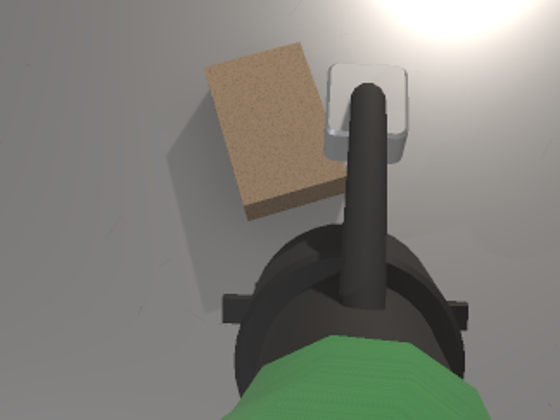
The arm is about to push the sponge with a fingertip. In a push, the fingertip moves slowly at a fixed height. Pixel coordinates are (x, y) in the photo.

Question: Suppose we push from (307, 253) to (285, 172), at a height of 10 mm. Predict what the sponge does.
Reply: It slides along with almost no turn.
